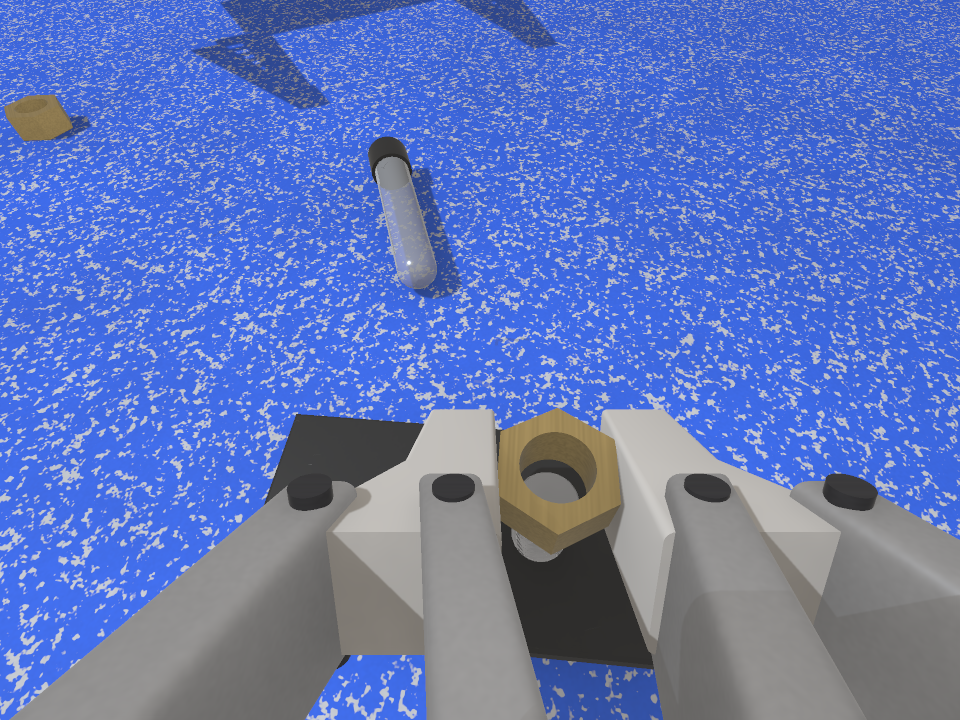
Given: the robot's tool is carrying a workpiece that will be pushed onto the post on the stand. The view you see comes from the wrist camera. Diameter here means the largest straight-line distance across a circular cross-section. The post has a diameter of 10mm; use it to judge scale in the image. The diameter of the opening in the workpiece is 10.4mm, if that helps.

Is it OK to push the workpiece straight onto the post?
Yes. It's lined up and straight, so slide it straight on.
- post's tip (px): (548, 500)
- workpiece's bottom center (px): (551, 491)
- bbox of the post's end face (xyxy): [517, 471, 579, 531]
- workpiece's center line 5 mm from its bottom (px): (554, 477)

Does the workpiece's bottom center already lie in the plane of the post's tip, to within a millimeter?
no
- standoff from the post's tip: 4 mm
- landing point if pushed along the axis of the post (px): (548, 500)
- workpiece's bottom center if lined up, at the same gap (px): (551, 490)
